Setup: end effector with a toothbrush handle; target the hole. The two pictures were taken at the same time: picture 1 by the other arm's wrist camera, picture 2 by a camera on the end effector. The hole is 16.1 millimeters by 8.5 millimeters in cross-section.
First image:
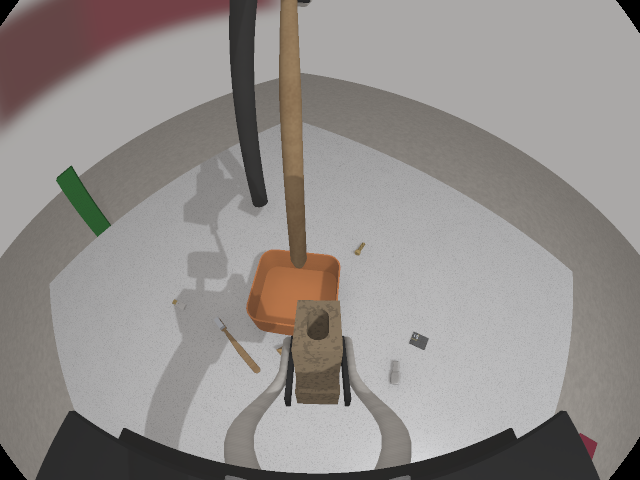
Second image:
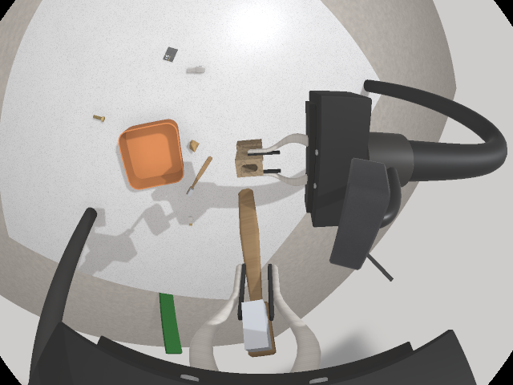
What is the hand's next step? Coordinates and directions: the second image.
Tilt the toothbrush handle's rear end 5° left, pivoting on its leading end. Twist it 8° clockwise, as seen from its rear end. Shift the toothbrush handle 2.5 mm right and 6.7 mm towards the camera. Then slide it straight in.
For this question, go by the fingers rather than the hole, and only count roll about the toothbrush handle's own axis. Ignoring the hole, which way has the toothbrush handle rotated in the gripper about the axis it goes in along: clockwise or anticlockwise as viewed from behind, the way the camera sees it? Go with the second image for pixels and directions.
anticlockwise
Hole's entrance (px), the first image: (317, 323)
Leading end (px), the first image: (298, 260)
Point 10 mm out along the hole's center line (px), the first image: (317, 306)
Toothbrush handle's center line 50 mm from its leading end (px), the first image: (290, 95)
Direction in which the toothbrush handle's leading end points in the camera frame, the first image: [0.00, 0.82, 0.57]
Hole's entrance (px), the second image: (249, 168)
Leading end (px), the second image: (245, 190)
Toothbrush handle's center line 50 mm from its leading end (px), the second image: (249, 233)
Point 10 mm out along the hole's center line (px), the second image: (249, 173)
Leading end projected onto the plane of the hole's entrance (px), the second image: (246, 174)
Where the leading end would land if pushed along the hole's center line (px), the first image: (302, 316)
